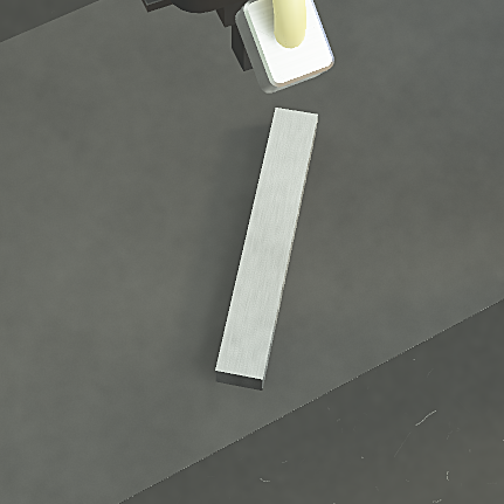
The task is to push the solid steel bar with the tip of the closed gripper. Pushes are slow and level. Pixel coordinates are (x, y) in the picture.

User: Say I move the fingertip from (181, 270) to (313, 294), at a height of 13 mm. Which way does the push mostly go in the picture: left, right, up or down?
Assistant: right

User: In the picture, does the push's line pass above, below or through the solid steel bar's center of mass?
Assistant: Below it

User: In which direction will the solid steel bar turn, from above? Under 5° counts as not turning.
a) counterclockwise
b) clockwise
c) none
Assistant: a
